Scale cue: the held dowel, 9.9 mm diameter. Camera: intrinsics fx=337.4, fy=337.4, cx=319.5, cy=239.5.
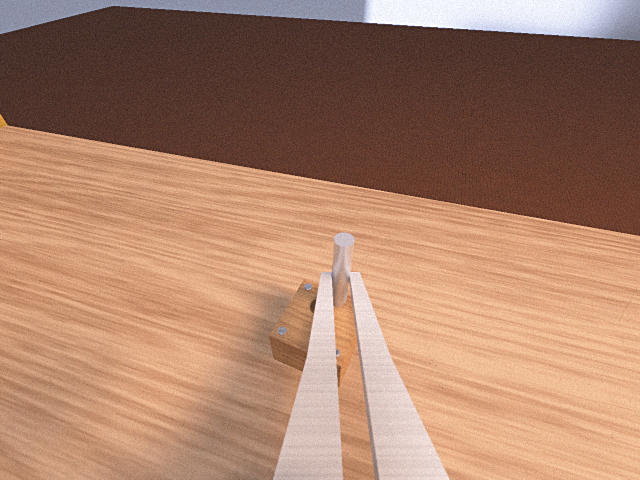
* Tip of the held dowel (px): (337, 304)
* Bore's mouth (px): (320, 305)
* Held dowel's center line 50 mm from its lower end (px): (343, 245)
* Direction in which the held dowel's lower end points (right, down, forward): [-0.02, 0.71, 0.71]
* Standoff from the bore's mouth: 4.6 mm
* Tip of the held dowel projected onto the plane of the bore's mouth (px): (337, 308)
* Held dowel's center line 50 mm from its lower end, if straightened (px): (341, 244)

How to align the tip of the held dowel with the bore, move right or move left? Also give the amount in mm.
Left, 10.4 mm

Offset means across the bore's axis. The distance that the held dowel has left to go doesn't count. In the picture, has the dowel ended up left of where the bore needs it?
No

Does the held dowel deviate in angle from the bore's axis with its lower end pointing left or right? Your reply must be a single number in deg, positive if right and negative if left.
-1

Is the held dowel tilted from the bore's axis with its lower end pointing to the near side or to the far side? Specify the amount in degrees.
Far side, 1°

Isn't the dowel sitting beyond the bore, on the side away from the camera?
No
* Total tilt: 2°
